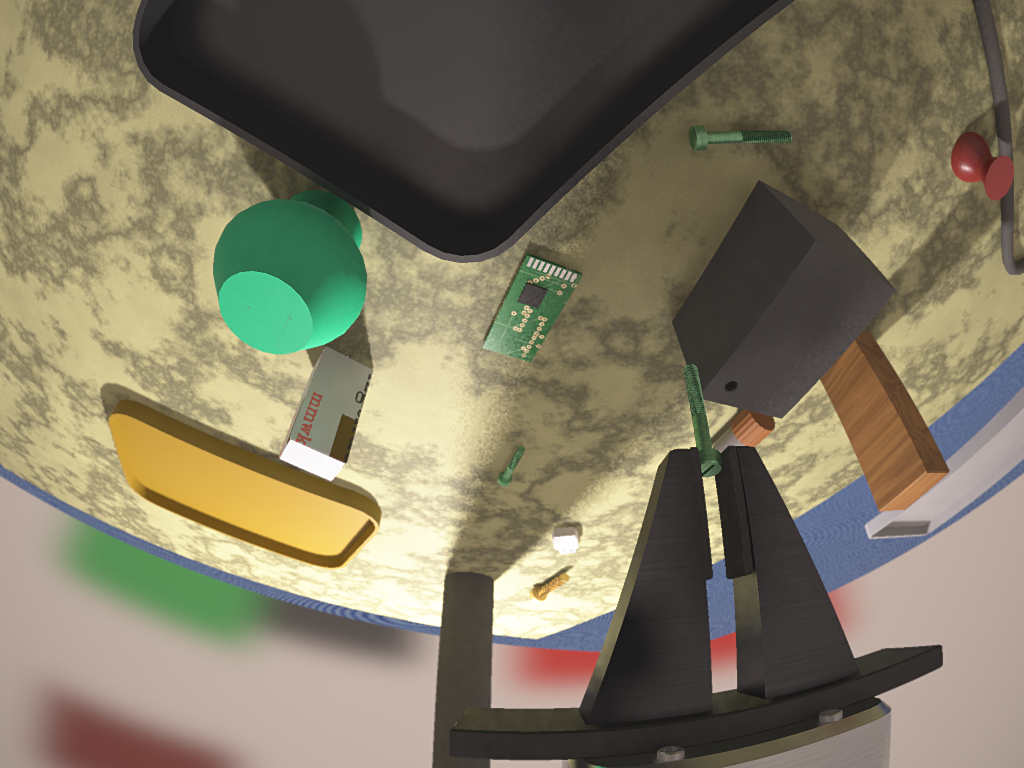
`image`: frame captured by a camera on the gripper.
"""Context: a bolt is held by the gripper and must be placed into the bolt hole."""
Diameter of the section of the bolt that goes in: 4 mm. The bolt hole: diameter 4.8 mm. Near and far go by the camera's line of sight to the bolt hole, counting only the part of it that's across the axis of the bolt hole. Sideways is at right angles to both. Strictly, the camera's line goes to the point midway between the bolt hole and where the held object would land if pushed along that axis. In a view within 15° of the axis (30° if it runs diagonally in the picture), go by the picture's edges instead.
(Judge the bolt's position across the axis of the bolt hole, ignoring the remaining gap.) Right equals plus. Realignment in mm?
10 mm
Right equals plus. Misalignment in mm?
-10 mm
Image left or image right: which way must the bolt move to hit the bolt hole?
Image right
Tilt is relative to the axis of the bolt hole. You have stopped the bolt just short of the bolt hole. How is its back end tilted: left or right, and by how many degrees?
Left, 5.4°
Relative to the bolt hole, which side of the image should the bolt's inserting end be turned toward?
Left
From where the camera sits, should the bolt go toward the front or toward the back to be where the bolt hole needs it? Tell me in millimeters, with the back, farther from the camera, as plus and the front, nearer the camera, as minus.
+25 mm
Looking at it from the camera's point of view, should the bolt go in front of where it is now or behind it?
behind
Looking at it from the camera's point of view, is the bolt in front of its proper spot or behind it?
front
